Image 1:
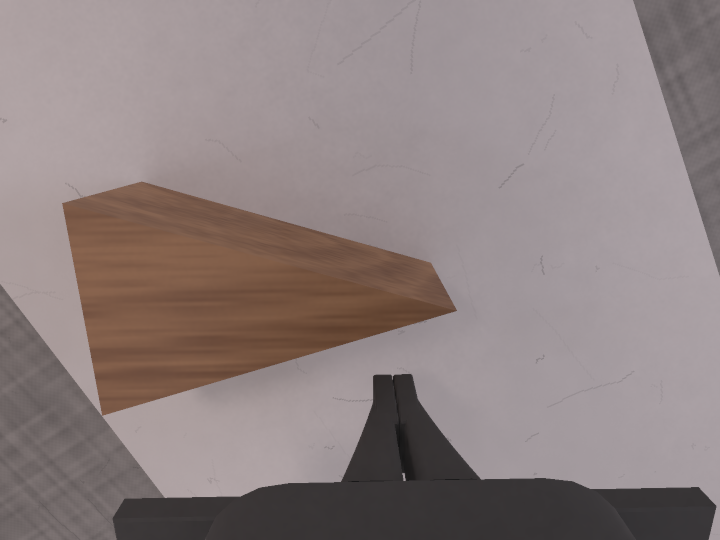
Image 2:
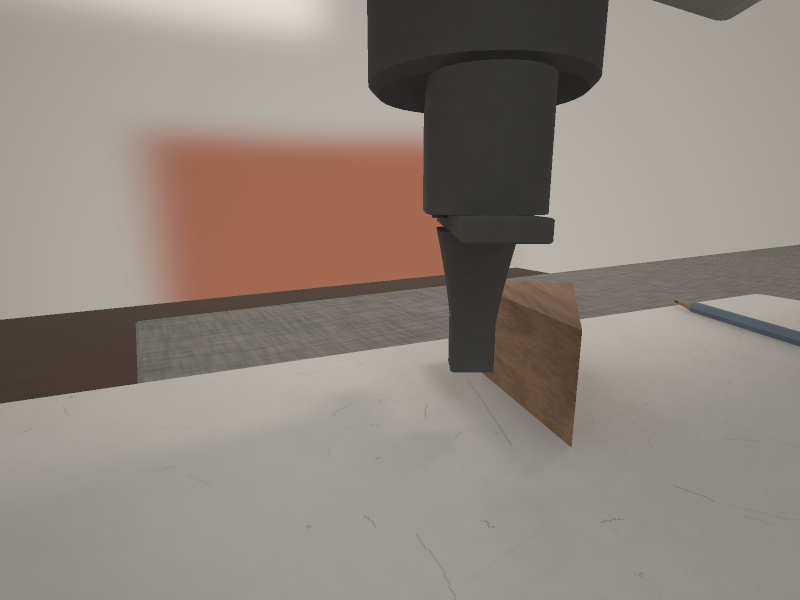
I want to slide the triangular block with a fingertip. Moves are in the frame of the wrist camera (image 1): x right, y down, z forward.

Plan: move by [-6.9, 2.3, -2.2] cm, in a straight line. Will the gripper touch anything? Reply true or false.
false

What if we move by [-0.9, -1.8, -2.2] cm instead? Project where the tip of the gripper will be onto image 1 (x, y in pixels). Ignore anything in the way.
[364, 350]

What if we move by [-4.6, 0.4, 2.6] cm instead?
[258, 389]
